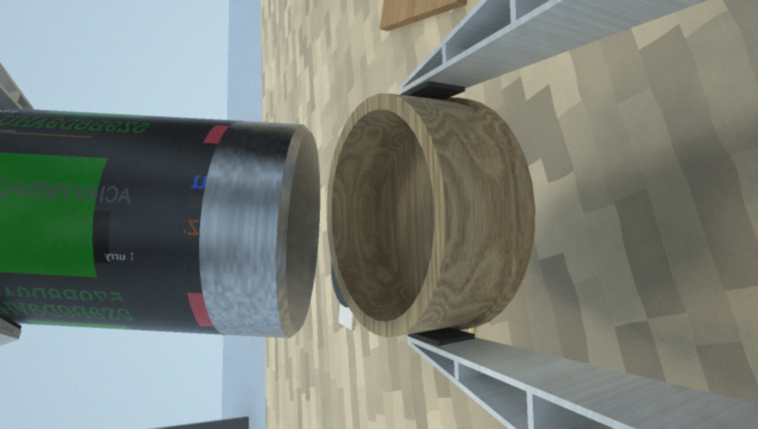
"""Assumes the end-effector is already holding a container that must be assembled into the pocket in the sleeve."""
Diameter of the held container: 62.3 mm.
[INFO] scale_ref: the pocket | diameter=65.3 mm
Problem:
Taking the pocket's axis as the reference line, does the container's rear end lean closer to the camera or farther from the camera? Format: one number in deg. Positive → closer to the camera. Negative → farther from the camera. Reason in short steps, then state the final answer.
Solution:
If it were straight, the container would be seen about 70° from end-on
It's seen about 99° from end-on
Its rear end leans 99 - 70 = 29° farther from the camera, so its leading end points closer to the camera
Final answer: -29
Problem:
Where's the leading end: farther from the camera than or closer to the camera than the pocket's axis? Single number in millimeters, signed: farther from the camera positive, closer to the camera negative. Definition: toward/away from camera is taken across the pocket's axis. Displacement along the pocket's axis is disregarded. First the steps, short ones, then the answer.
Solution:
Leading end at [306, 230], pocket at [372, 215]
Gap along the axis ≈ 20.5 mm
Pushed straight in, it lands at [367, 228]
Its miss has a component of 5.3 px farther from the camera
Scale that way ≈ 1.48 px/mm
Offset = 5.3 / 1.48 = 3.6 mm
Final answer: +3.6
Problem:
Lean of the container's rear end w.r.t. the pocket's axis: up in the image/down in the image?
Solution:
up
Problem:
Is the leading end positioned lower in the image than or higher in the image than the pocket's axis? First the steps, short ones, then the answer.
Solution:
Leading end at [306, 230], pocket at [372, 215]
Gap along the axis ≈ 20.5 mm
Pushed straight in, it lands at [367, 228]
Its miss has a component of 12.8 px down in the image
Scale that way ≈ 3.16 px/mm
Offset = 12.8 / 3.16 = 4.1 mm
Final answer: lower
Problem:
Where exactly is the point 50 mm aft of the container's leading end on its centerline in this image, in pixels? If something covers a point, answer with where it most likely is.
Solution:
[139, 221]
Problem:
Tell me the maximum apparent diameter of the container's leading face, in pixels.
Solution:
199 px
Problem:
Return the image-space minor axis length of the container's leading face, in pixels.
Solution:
32 px
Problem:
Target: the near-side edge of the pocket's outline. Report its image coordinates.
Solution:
[434, 212]
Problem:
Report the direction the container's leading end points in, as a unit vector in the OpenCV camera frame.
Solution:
[1.00, 0.05, 0.00]
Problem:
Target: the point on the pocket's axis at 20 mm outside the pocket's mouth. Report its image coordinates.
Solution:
[312, 216]
